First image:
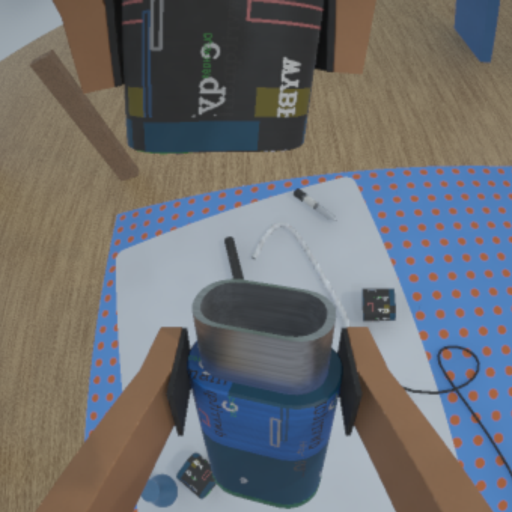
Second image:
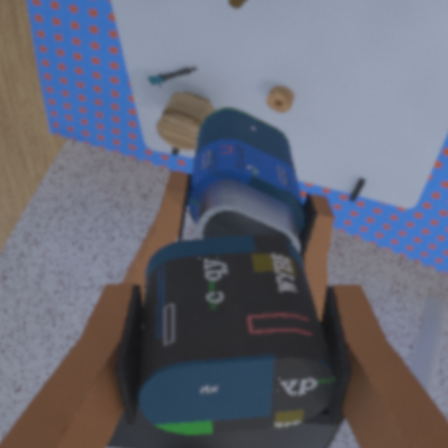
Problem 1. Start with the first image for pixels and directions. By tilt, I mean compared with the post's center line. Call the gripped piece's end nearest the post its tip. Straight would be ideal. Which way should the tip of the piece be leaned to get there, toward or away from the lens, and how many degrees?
Toward the lens, 2.6°
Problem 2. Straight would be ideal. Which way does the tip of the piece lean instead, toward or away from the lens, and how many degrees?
Away from the lens, 2.6°
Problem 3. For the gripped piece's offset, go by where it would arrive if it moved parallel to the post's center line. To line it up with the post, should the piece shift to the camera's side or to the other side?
the camera's side
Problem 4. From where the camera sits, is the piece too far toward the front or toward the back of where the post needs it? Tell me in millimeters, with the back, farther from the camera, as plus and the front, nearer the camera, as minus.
+13.7 mm
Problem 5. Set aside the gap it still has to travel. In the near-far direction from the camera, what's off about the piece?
It's too far from the camera.
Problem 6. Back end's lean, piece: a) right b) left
a
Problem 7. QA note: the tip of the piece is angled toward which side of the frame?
Left
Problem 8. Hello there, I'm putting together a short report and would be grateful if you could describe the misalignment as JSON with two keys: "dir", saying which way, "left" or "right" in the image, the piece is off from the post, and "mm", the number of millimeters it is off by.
{"dir": "left", "mm": 8.1}
